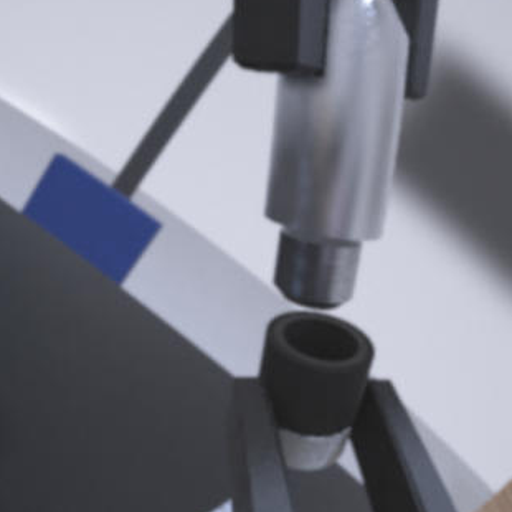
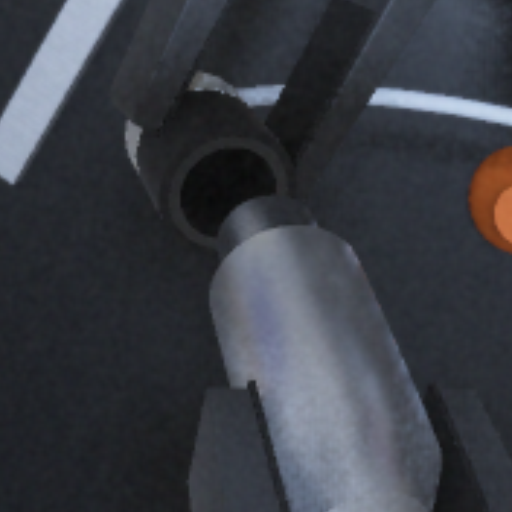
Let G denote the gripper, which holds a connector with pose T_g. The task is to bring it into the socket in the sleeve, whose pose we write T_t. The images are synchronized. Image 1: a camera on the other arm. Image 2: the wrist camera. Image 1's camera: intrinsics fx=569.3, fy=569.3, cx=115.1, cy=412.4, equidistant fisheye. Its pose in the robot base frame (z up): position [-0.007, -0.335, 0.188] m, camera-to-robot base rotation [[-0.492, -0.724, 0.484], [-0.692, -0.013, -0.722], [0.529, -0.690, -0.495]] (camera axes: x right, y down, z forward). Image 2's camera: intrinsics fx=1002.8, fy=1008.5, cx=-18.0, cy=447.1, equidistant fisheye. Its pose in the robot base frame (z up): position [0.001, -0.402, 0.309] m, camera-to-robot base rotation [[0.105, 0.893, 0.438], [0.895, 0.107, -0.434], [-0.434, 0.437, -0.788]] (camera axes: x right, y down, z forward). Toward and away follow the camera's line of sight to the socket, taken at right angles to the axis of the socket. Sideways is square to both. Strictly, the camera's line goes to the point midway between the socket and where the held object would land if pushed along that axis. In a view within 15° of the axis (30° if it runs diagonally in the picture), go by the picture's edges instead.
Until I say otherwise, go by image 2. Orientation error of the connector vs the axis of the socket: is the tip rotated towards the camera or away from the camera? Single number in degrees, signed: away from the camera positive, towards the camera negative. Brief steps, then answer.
Tip at [264, 230]
30 mm back along its center line: [315, 374]
If it were straight, that would be at [341, 353]
The difference has a component of 6.5 px away from the camera
At about 6.33 px/mm, that's 6.5 / 6.33 = 1.0 mm
Its back end leans asin(1.0 / 30) = 2° that way, so its tip points towards the camera
Answer: -2
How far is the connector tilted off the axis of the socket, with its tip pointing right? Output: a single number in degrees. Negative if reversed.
8
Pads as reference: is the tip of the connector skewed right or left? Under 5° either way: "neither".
neither
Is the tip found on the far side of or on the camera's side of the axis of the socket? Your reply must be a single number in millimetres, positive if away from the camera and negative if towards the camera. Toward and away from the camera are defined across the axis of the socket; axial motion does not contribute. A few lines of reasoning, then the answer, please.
Image 2: tip at [264, 230], socket at [228, 193]
Image 1: tip at [310, 299], socket at [321, 338]
Let g be the gap along the axis, d the offset away from image 2's camera, and s the offset to the right in image 2
s ≈ 1.4 mm
In image 2 it looks 7.0 mm out along the axis: 0.52 g + 0.86 d - 0.01 s = 7.0
In image 1 it looks 6.4 mm out along the axis: 0.87 g + 0.03 d - 0.5 s = 6.4
Solving: g = 8.0 mm, d = 3.3 mm
Answer: 3.3
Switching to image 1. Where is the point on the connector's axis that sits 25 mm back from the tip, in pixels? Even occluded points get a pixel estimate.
[331, 160]
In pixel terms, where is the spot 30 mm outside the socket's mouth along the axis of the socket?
[352, 184]
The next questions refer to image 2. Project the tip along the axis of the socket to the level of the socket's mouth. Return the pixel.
[247, 204]
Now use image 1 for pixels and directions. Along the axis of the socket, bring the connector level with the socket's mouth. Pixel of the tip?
[302, 337]
